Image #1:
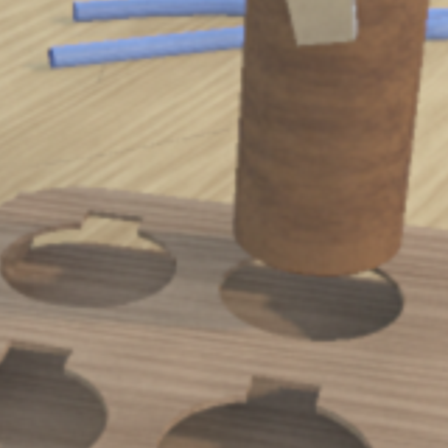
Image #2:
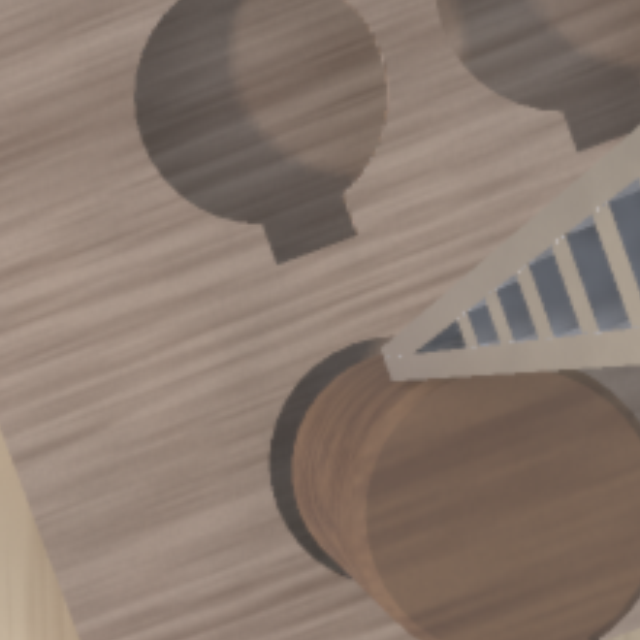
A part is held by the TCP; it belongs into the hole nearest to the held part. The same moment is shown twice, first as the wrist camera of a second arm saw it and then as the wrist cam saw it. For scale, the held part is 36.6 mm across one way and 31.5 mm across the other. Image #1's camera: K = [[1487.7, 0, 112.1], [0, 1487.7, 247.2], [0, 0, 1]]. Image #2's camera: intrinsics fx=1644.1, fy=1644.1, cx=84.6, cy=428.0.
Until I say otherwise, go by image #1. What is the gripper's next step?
It's lined up and straight, so slide it straight in.
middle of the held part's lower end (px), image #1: (316, 239)
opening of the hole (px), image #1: (311, 292)
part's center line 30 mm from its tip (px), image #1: (328, 90)
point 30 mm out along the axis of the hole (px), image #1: (323, 149)
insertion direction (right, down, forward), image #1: [-0.01, 0.88, 0.47]
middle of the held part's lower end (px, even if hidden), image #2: (409, 468)
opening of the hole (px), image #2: (395, 462)
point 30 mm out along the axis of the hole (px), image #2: (437, 480)
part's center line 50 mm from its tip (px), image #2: (497, 507)
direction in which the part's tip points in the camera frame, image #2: [0.01, -0.06, 1.00]
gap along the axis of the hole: 12 mm
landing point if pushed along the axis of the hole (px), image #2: (394, 461)
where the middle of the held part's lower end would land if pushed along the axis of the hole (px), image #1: (311, 293)
